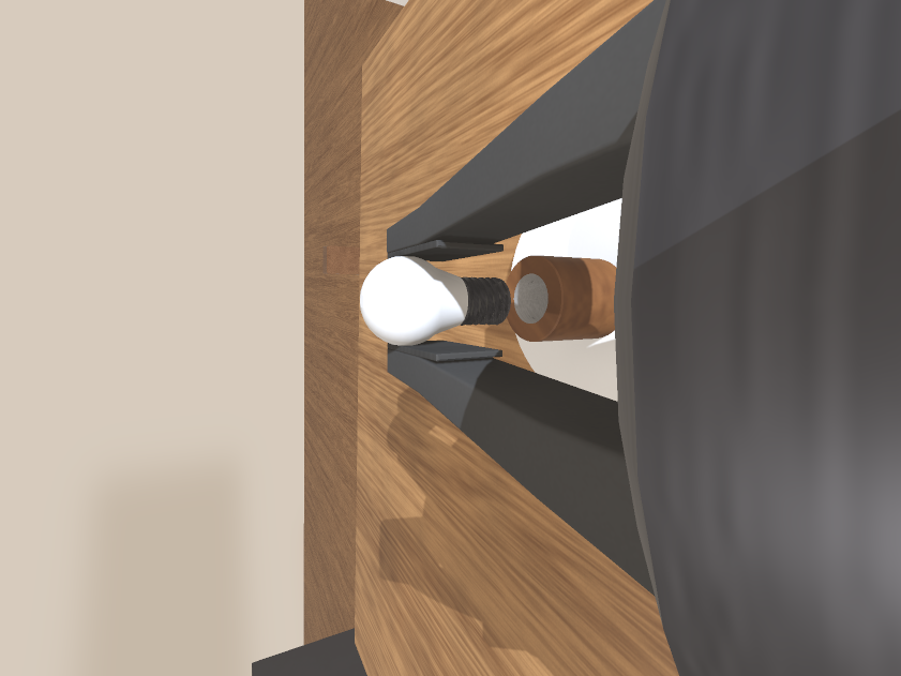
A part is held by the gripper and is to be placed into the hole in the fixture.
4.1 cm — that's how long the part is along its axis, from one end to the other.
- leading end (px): (497, 301)
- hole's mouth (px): (530, 298)
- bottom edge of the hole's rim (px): (529, 323)
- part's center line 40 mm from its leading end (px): (365, 301)
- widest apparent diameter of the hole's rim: 50 px
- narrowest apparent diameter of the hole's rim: 34 px
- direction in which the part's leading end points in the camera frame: [0.93, -0.01, 0.38]
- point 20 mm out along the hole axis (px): (474, 298)
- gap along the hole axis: 12.1 mm
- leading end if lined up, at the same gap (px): (497, 298)
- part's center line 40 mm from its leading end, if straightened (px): (368, 301)
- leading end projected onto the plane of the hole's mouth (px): (530, 301)
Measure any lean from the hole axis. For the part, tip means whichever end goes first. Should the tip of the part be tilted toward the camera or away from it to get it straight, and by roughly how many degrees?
Away from the camera, 3°
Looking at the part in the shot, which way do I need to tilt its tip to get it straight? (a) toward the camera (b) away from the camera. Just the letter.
b
